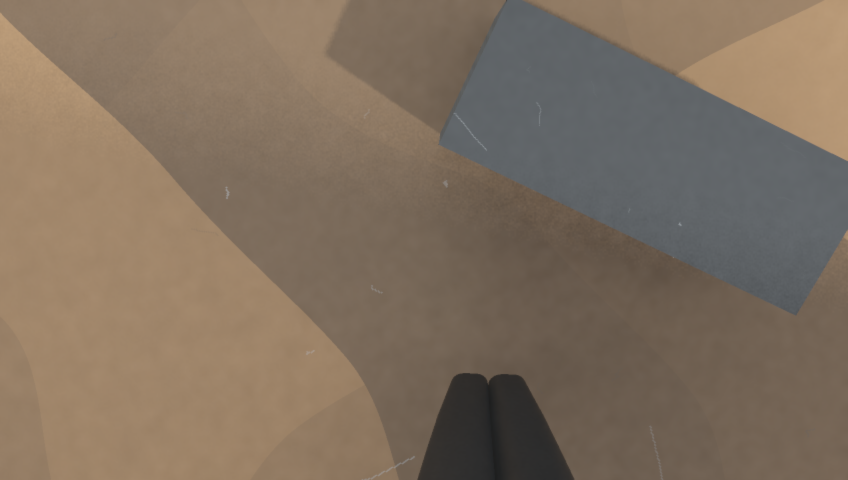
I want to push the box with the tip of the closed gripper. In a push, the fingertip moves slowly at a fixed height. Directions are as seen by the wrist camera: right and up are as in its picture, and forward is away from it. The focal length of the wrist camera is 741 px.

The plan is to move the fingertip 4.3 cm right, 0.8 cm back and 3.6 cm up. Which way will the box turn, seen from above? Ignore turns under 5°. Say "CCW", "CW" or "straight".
CCW
